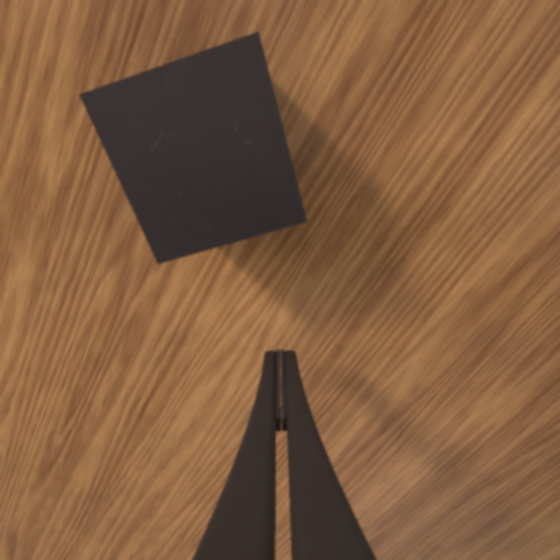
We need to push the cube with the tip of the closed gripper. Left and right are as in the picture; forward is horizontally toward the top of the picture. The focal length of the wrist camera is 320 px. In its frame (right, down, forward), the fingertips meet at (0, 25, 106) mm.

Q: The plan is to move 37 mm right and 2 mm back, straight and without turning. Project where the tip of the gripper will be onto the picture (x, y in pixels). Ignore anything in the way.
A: (388, 360)

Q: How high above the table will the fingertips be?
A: 26 mm

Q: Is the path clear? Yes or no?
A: Yes
